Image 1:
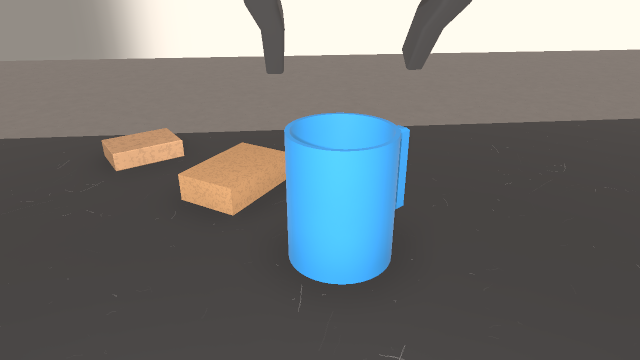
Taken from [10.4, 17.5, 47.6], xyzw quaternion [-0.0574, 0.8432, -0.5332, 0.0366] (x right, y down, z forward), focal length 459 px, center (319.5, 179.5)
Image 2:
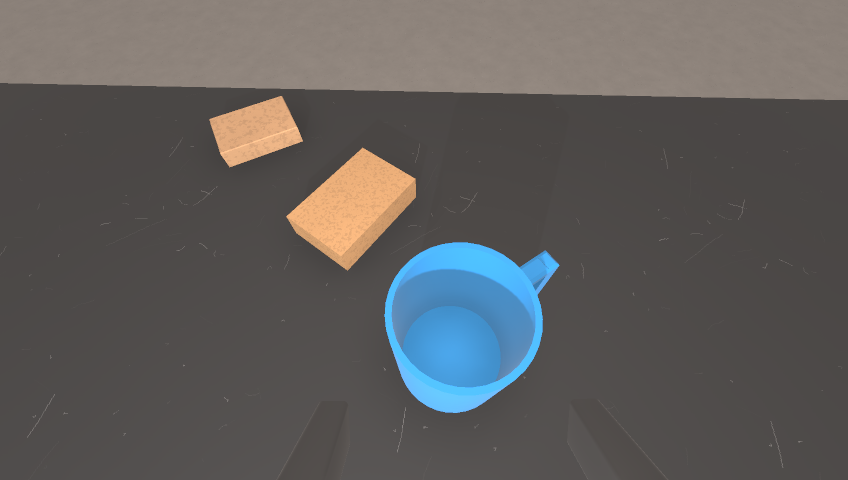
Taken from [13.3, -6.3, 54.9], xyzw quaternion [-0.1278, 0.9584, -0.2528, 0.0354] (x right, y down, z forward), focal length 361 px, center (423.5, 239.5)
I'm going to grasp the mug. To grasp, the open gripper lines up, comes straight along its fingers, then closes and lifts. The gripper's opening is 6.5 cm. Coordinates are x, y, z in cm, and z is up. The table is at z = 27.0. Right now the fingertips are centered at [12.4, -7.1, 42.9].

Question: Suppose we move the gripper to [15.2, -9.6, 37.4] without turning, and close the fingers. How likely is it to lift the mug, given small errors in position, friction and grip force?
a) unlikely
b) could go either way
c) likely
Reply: b
